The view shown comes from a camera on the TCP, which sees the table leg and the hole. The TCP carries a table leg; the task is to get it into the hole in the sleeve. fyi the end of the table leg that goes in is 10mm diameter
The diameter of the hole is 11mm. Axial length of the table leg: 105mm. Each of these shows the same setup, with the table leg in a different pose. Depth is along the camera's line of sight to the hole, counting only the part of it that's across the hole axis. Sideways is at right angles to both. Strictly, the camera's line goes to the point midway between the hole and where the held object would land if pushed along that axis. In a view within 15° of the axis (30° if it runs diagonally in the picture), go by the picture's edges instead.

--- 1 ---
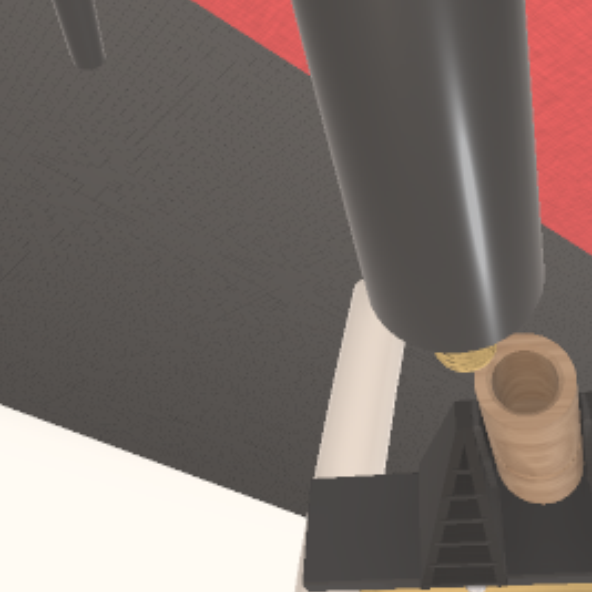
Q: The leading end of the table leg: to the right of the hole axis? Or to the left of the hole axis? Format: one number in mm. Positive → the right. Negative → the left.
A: -7.8

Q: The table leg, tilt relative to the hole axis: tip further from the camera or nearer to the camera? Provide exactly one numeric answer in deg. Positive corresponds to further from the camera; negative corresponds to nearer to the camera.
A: 0
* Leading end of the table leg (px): [465, 343]
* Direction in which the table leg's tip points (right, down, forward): [0.17, 0.71, 0.69]

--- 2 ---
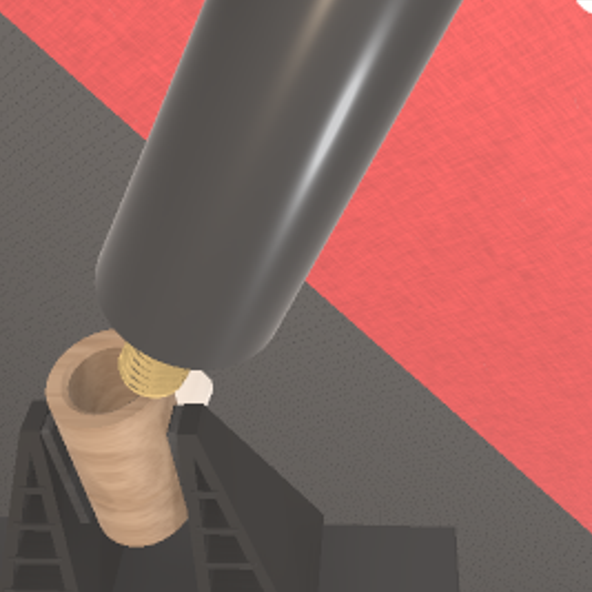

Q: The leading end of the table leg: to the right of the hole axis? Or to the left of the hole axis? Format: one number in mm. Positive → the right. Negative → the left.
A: 6.1

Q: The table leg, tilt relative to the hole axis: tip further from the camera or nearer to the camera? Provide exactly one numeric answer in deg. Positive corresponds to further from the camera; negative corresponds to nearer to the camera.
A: 12
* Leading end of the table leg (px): [153, 367]
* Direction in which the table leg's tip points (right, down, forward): [-0.42, 0.72, 0.55]
